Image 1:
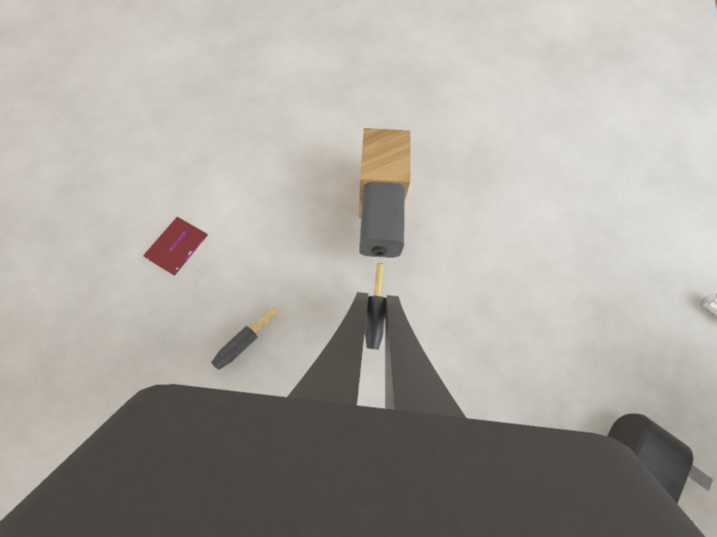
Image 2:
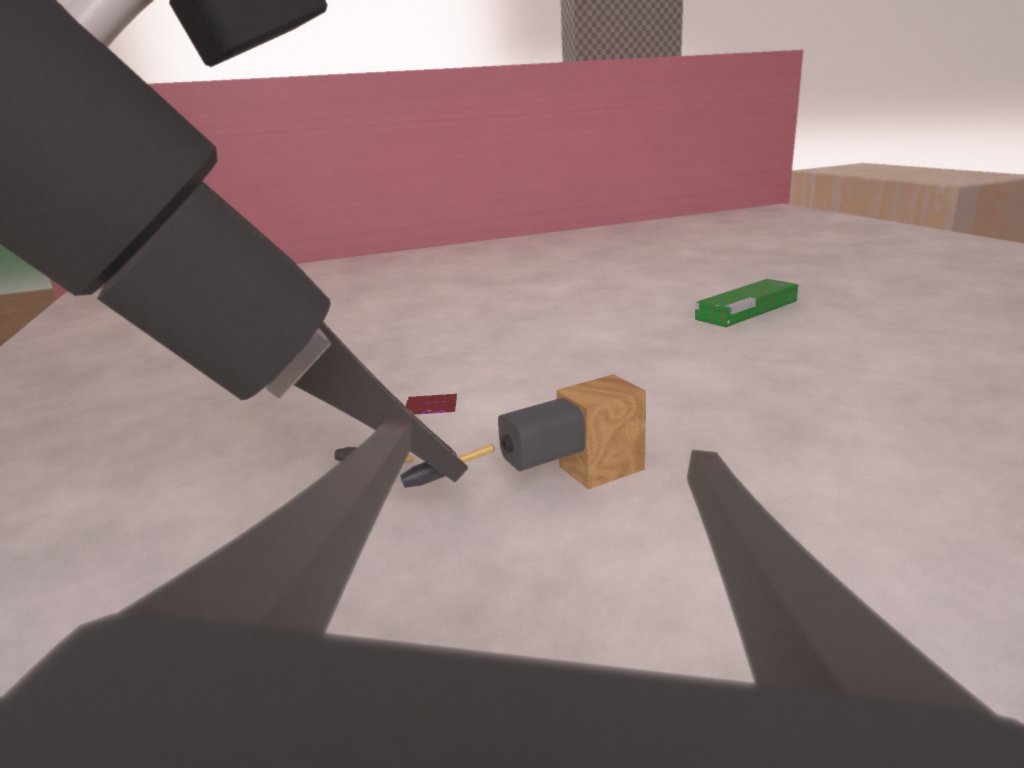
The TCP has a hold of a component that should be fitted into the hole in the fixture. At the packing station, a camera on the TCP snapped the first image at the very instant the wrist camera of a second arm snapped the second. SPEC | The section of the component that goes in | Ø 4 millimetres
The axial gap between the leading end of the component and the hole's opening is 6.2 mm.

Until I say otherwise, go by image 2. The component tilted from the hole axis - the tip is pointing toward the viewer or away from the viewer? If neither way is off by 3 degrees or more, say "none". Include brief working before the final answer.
If it were straight, the component would be seen about 69° from end-on
It's seen about 74° from end-on
Its rear end leans 74 - 69 = 5° away from the viewer, so its tip points toward the viewer
Answer: Toward
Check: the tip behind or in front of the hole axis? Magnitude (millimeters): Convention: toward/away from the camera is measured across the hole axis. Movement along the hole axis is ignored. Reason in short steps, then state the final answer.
Image 2: tip at (493, 447), hole at (504, 445)
Image 1: tip at (380, 263), hole at (379, 253)
Let g be the gap along the axis, d the offset away from image 2's camera, and s the offset downward in image 2
s ≈ -0.4 mm
In image 2 it looks 5.2 mm out along the axis: 0.93 g + 0.38 d = 5.2
In image 1 it looks 0.9 mm across the axis (right is positive): -0.89 d + 0.45 s = 0.9
Solving: g = 6.1 mm, d = -1.2 mm
Answer: In front, 1.2 mm
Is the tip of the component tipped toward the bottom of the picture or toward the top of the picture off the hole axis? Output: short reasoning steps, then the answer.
Tip at (493, 447)
30 mm back along its center line: (432, 470)
If it were straight, that would be at (432, 465)
The difference has a component of 4.2 px toward the bottom of the picture
At about 2.28 px/mm, that's 4.2 / 2.28 = 1.8 mm
Its rear end leans asin(1.8 / 30) = 3° that way, so its tip points toward the top of the picture
Answer: Up
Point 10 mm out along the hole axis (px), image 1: (378, 271)
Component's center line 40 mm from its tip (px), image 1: (373, 341)
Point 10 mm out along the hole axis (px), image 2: (485, 450)
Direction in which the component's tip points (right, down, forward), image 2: [0.89, -0.31, 0.33]
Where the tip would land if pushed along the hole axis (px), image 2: (505, 443)
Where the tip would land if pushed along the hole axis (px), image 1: (381, 252)
